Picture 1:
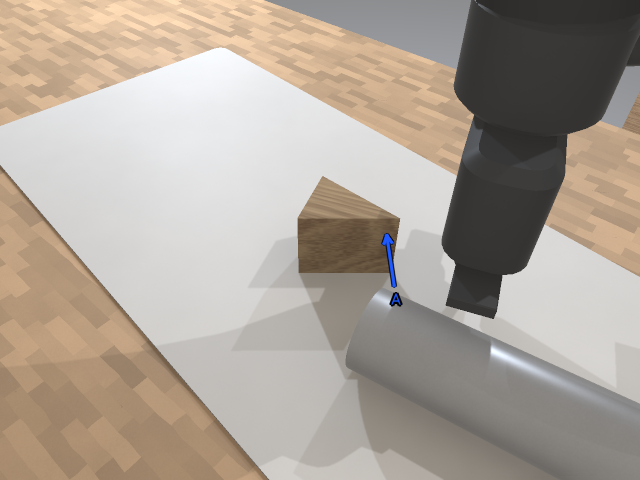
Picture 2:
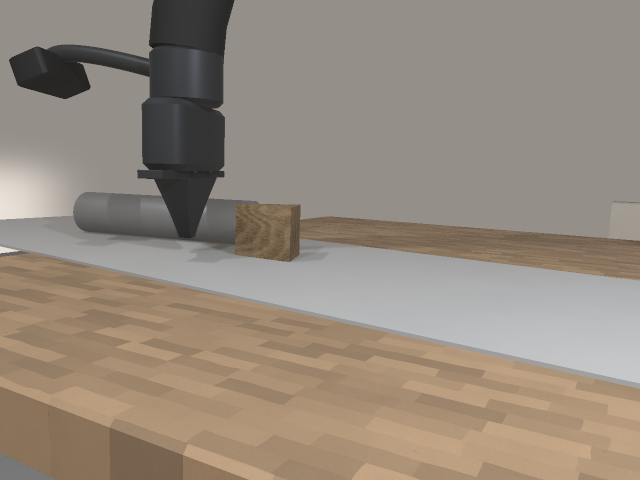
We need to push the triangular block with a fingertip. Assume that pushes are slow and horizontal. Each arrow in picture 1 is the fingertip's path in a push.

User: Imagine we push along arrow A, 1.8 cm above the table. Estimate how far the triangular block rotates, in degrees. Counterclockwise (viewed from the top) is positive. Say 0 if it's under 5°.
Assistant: 47

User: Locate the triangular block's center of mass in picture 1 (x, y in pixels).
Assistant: (338, 231)
